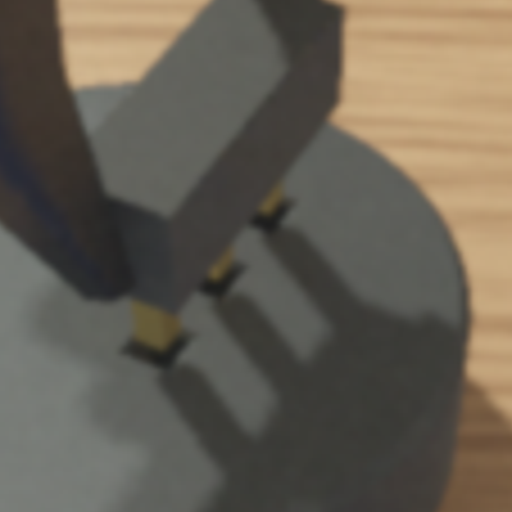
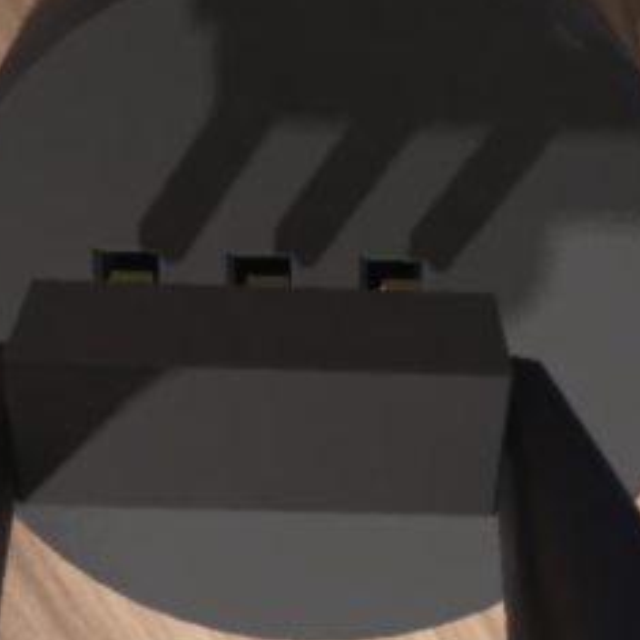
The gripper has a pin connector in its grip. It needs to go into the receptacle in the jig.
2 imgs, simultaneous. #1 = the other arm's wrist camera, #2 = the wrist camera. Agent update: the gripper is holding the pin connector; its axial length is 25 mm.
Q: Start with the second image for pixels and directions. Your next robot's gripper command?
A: It's lined up and straight, so push it straight in.
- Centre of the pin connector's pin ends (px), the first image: (211, 263)
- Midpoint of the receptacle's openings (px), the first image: (212, 275)
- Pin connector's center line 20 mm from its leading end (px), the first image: (206, 122)
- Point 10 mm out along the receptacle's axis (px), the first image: (210, 208)
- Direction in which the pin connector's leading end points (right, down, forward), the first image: [-0.02, 0.58, 0.81]
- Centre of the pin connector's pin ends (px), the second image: (267, 294)
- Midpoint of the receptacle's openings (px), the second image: (262, 285)
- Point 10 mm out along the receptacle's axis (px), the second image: (259, 337)
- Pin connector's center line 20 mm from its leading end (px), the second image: (260, 409)
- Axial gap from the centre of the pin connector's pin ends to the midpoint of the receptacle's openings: 2.3 mm
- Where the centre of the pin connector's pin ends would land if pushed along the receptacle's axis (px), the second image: (268, 283)
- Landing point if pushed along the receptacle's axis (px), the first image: (212, 278)
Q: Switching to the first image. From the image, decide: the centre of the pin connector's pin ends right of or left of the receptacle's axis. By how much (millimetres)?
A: Left, 0.1 mm
